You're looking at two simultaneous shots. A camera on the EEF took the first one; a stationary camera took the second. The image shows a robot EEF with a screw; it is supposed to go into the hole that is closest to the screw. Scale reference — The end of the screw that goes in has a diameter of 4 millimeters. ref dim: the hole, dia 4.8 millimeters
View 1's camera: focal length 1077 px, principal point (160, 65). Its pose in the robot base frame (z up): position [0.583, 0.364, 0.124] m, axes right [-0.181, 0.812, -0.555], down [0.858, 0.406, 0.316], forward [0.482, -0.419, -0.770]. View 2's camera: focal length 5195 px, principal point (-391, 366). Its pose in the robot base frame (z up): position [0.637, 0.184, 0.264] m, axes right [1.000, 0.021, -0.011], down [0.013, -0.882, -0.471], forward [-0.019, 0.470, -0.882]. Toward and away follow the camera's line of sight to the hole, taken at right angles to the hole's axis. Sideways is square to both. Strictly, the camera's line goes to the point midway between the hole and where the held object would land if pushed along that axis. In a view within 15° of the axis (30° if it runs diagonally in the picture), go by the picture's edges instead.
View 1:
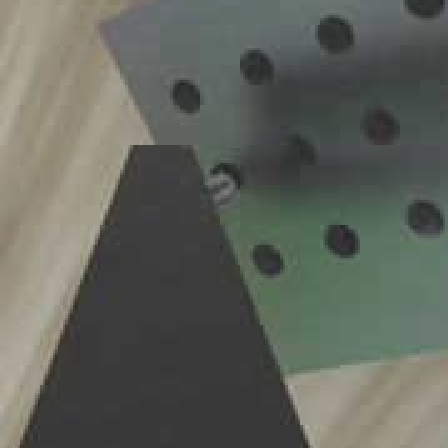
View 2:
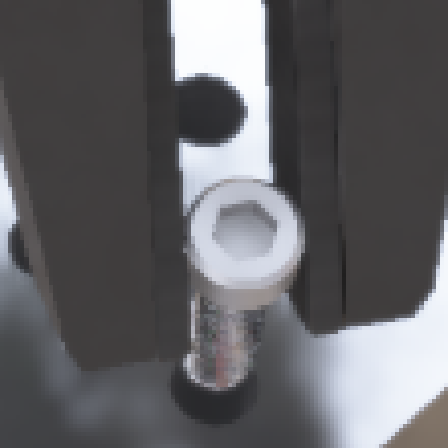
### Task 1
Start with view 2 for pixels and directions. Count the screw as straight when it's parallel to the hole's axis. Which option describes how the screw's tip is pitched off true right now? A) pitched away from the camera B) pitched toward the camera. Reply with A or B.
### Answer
A
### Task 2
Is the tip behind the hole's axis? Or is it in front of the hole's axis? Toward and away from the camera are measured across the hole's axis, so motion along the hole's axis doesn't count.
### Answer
behind
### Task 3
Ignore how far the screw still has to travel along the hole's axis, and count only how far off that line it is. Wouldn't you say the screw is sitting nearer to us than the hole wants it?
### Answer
No
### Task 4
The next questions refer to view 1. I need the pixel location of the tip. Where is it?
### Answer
(225, 187)
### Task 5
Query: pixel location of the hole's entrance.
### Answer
(227, 178)
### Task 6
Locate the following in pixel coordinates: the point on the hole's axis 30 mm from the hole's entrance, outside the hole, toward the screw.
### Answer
(92, 284)
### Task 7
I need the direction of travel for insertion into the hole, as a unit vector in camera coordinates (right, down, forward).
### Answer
[0.55, -0.32, 0.77]
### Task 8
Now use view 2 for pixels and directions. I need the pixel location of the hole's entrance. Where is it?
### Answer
(214, 385)
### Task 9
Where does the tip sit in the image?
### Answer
(217, 356)
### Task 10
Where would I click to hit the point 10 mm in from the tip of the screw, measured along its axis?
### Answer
(231, 291)
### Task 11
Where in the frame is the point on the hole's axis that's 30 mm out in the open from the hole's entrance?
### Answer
(269, 102)
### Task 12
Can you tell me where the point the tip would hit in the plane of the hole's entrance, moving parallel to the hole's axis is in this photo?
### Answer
(214, 371)
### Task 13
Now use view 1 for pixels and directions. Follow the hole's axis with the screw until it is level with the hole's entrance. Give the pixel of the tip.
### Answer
(232, 181)
